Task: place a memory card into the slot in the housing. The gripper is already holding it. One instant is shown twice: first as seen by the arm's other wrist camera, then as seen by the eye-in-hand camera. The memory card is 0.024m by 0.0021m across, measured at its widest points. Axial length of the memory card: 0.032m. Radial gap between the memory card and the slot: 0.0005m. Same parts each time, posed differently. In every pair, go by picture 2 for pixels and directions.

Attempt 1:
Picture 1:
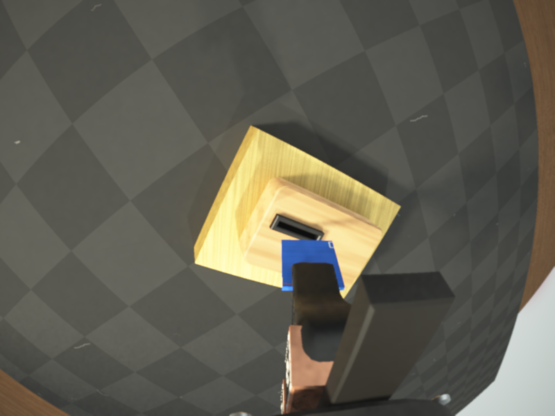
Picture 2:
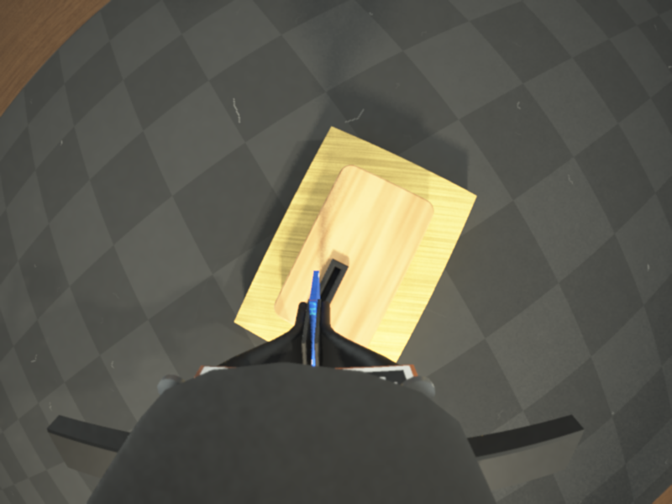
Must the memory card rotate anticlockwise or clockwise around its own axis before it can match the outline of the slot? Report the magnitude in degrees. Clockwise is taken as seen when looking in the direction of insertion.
Clockwise, 27°

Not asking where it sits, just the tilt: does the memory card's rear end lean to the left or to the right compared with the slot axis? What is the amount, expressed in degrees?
Right, 6°

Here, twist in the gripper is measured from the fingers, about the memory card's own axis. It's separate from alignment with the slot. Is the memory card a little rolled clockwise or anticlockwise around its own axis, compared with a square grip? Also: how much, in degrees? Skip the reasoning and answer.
0°

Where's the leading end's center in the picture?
(317,299)

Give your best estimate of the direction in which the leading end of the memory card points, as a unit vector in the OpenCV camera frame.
[-0.02, -0.24, 0.97]

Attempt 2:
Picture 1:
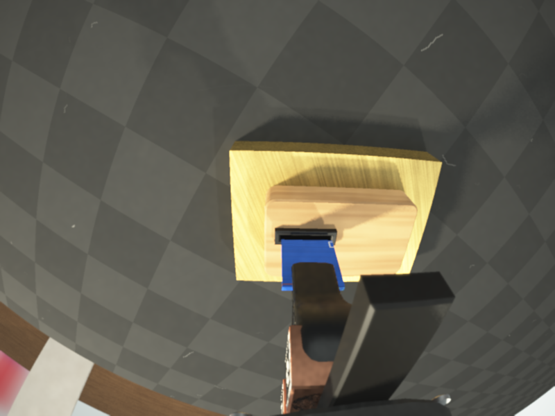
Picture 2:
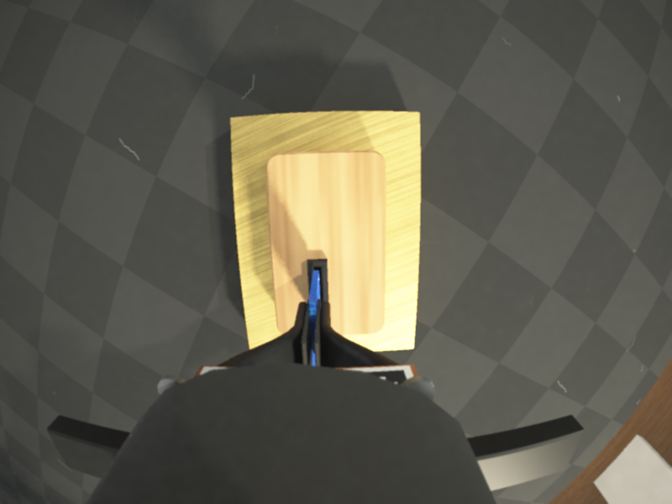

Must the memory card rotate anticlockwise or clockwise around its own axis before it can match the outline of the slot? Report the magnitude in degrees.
0°

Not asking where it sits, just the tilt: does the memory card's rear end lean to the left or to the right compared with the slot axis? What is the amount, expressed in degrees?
0°

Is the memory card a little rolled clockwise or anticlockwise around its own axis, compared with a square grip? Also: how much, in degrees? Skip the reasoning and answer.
0°

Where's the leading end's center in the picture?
(317,299)

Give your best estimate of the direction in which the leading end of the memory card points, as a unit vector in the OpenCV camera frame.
[-0.02, -0.24, 0.97]
